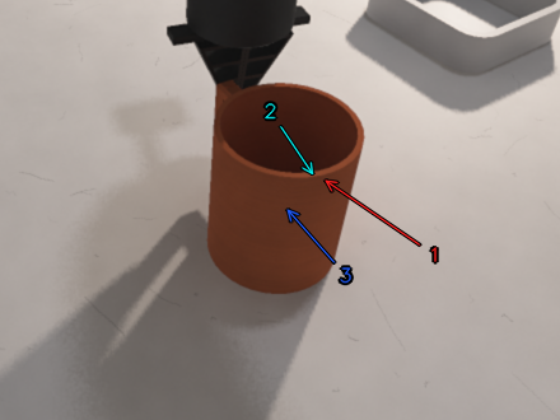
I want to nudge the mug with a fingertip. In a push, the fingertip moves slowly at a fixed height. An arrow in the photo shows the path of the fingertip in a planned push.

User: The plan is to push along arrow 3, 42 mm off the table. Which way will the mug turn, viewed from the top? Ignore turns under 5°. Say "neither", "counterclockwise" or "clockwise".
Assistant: neither
